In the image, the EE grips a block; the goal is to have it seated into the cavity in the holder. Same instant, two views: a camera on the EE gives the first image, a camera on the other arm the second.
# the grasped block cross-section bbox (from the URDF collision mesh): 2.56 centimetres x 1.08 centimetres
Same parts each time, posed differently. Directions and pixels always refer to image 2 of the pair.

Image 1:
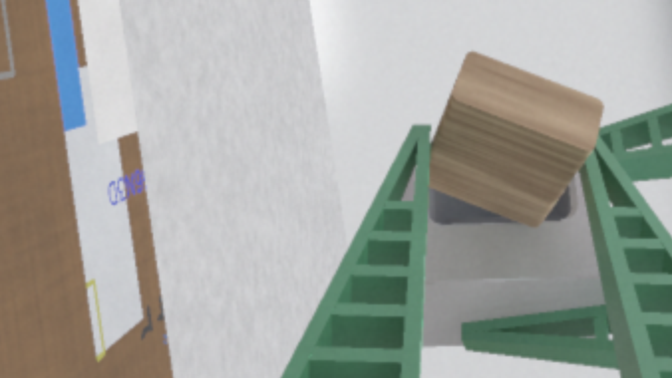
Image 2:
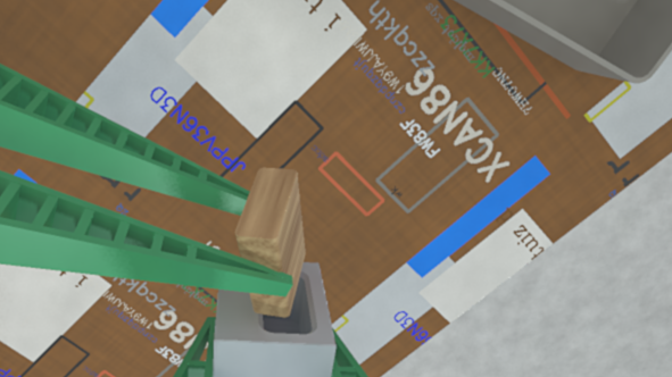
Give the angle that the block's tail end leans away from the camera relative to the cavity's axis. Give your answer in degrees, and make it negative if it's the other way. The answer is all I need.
-18

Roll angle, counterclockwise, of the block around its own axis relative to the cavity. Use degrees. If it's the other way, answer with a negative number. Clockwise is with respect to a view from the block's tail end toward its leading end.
-16

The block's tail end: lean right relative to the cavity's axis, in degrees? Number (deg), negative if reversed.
-9

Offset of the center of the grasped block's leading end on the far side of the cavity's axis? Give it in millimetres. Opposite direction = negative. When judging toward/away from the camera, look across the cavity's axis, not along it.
2.3
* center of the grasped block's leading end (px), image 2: (280, 279)
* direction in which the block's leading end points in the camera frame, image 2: [0.15, 0.70, 0.70]

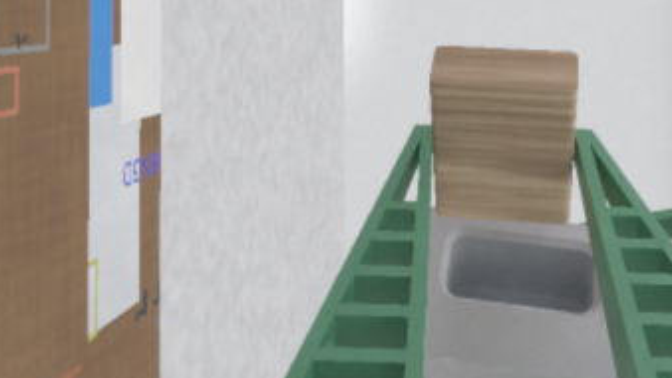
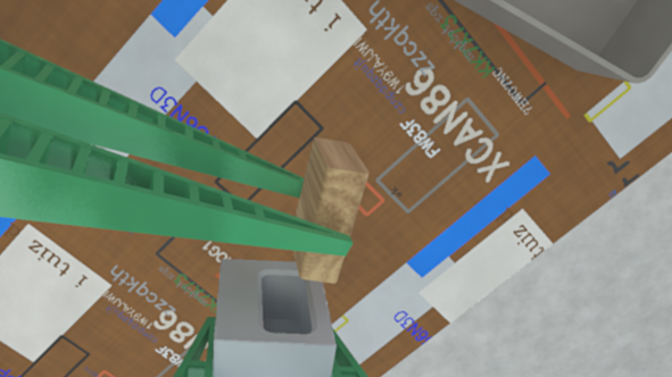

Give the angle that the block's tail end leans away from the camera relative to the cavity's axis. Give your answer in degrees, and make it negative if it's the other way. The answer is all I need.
4

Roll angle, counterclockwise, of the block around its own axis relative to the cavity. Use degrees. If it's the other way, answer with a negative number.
2

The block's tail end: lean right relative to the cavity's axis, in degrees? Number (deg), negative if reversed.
7

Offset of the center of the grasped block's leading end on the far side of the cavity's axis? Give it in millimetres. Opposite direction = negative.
5.7
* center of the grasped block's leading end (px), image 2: (312, 257)
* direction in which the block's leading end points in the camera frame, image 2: [-0.17, 0.89, 0.43]

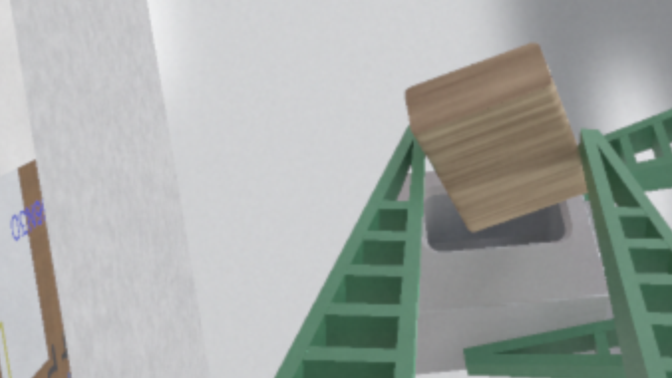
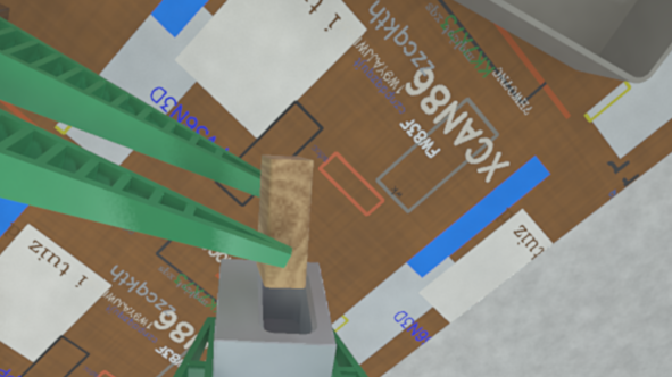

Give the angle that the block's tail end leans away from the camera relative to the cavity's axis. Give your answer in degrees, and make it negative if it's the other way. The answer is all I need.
19

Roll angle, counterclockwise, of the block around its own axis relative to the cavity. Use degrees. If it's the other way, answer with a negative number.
3

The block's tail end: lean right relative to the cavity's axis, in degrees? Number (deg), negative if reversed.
-2

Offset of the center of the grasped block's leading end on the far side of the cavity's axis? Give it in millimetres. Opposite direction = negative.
-5.2
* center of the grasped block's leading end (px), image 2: (279, 274)
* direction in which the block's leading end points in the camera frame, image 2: [-0.04, 0.99, 0.16]

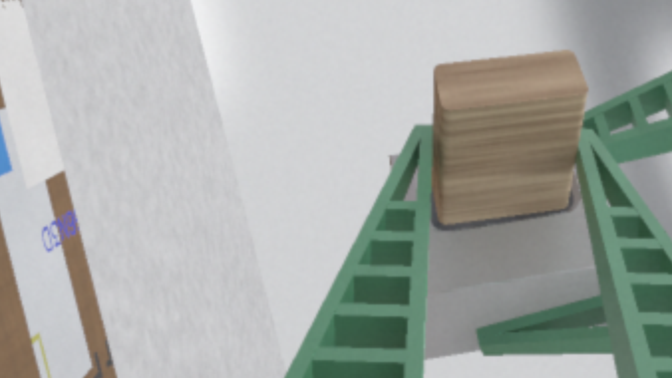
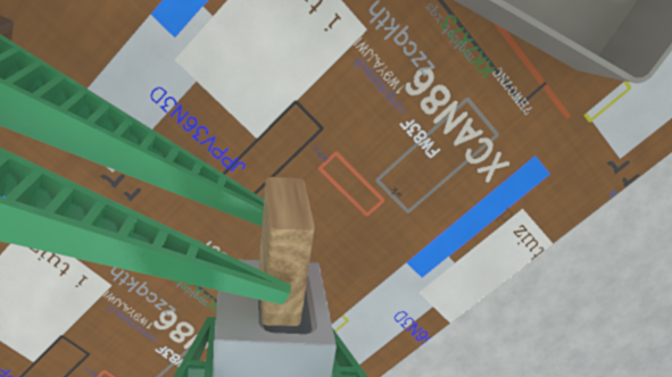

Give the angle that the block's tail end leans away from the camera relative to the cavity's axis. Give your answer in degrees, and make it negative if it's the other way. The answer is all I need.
-5

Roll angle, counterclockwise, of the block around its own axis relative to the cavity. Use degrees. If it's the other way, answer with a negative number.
2

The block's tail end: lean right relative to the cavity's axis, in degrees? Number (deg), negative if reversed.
1
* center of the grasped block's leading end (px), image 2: (278, 294)
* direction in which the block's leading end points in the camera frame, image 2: [-0.04, 0.83, 0.56]

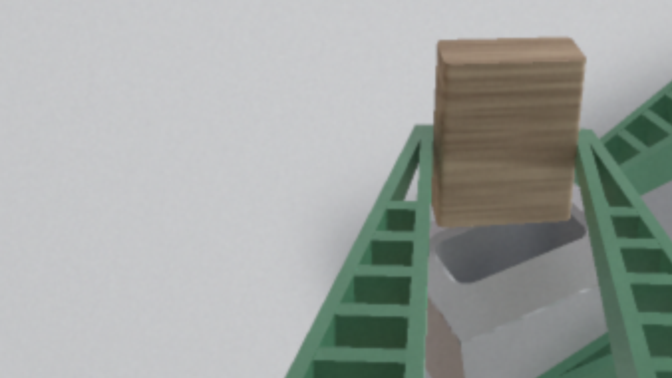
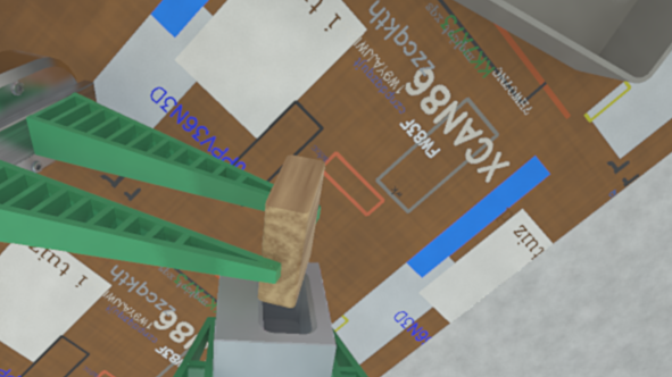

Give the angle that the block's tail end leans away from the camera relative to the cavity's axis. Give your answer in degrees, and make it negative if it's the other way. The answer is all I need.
-9

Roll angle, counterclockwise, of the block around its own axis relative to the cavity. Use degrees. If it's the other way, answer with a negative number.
-16

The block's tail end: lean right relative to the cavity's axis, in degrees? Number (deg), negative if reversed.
1

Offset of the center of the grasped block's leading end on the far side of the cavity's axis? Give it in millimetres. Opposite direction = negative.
2.0
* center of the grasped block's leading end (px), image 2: (285, 274)
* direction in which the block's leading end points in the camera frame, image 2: [-0.04, 0.79, 0.61]

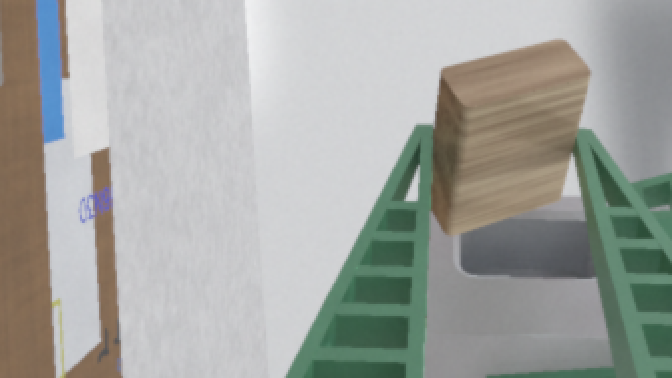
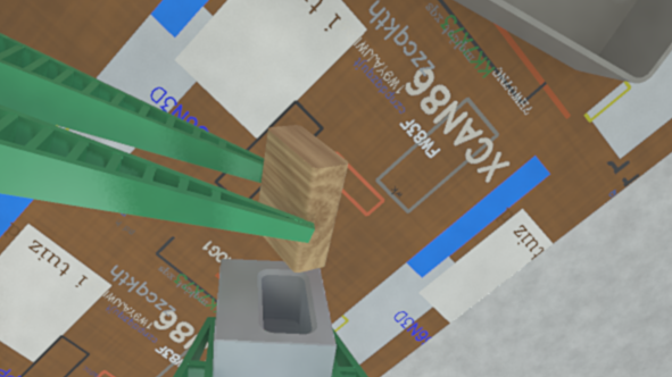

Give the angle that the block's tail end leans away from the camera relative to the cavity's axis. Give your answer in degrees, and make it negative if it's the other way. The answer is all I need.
-4

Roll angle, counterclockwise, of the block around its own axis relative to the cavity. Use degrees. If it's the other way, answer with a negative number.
26

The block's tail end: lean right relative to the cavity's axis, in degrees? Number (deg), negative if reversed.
4

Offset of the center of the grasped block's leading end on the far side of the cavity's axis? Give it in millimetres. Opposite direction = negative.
8.1
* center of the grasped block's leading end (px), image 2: (288, 244)
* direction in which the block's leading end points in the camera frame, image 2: [-0.10, 0.84, 0.54]
